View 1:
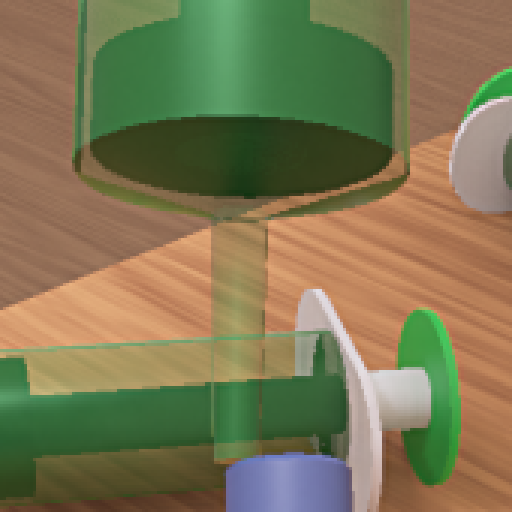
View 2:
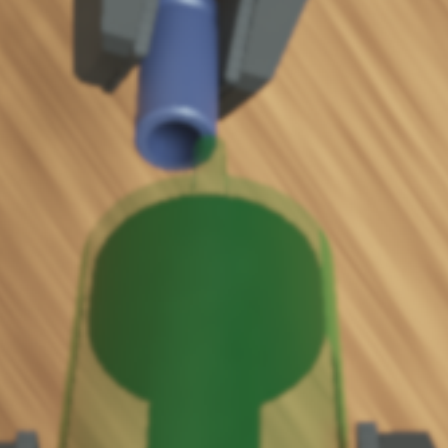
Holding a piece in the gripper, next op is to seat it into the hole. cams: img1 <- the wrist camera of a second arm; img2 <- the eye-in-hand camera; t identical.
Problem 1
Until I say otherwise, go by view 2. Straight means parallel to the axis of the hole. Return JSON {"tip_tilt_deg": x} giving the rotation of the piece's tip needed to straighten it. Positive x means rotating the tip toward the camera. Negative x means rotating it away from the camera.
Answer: {"tip_tilt_deg": 5.4}

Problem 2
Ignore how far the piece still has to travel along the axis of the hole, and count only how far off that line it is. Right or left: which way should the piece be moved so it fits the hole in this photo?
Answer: left
